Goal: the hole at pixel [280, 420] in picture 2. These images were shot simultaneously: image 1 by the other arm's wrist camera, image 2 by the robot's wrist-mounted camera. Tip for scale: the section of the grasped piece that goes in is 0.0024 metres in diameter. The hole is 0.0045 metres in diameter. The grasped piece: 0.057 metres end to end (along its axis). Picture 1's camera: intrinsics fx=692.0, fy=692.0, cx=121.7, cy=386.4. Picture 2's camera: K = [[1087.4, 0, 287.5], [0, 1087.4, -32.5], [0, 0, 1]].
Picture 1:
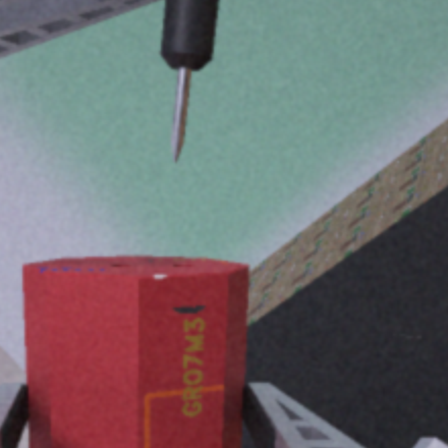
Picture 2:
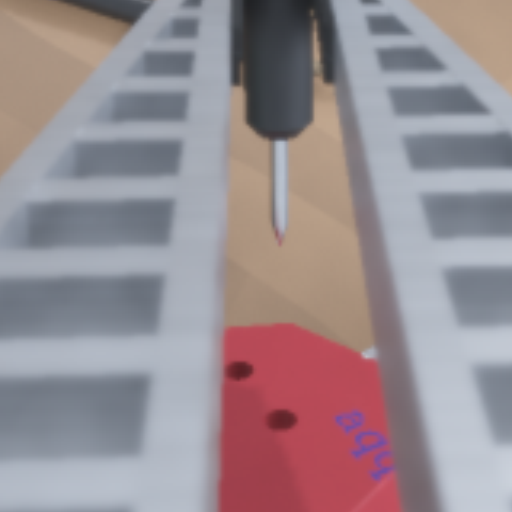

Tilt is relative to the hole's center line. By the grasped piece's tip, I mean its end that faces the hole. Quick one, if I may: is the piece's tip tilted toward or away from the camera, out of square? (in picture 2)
Toward
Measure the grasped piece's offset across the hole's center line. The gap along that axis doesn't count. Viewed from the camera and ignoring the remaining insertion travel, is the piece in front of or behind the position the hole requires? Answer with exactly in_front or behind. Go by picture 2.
behind
